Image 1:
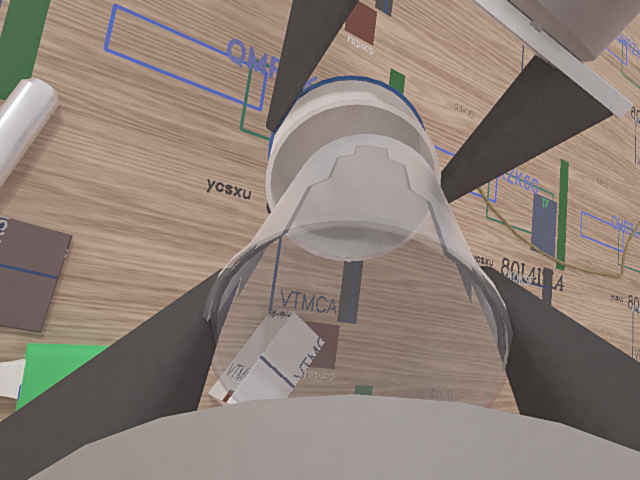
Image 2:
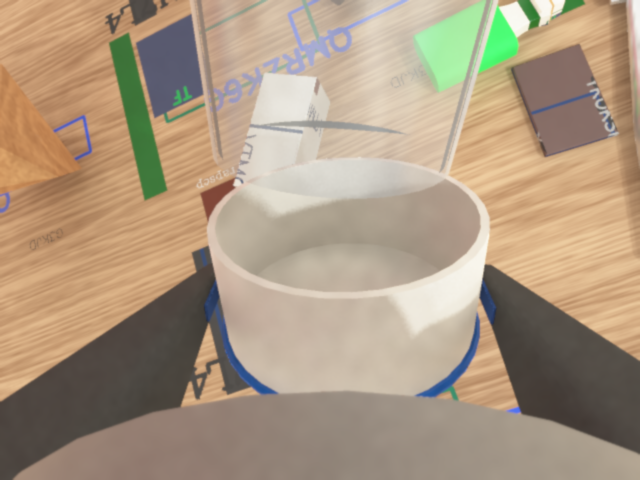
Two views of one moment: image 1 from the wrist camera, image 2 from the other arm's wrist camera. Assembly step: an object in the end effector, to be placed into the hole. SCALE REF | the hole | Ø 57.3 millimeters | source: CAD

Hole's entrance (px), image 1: (352, 187)
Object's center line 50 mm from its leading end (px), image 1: (356, 301)
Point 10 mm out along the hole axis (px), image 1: (355, 199)
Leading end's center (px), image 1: (365, 205)
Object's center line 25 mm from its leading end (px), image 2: (340, 17)
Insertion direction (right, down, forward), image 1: [-0.01, -0.50, 0.87]
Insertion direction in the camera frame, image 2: [0.05, 0.84, 0.53]
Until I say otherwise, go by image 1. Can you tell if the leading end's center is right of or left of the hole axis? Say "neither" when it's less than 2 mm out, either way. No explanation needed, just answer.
Right
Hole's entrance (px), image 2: (345, 211)
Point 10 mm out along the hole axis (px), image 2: (344, 169)
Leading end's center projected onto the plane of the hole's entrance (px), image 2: (334, 215)
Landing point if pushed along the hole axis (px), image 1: (361, 187)
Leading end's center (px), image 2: (331, 153)
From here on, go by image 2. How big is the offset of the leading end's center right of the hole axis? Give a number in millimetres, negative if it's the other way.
-2.5
